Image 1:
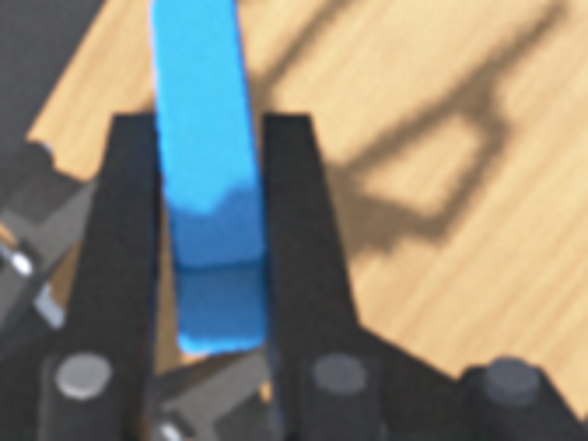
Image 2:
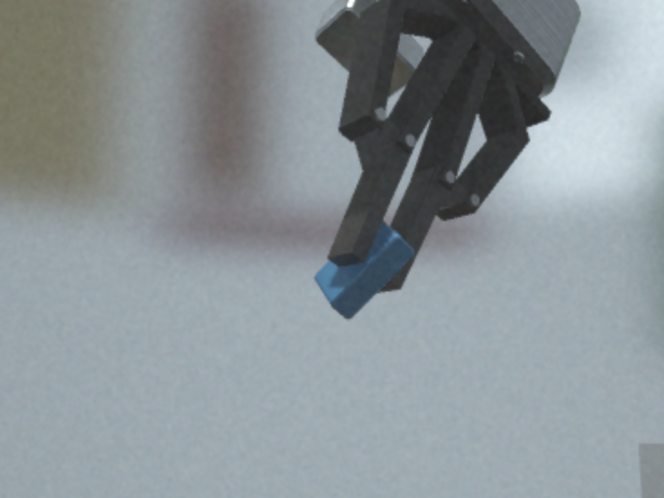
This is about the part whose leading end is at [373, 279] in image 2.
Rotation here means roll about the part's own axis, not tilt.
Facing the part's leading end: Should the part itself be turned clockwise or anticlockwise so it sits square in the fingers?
anticlockwise
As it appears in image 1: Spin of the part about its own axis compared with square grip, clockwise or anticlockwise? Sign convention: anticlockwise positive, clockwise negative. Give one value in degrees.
6
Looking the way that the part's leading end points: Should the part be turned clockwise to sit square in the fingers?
yes
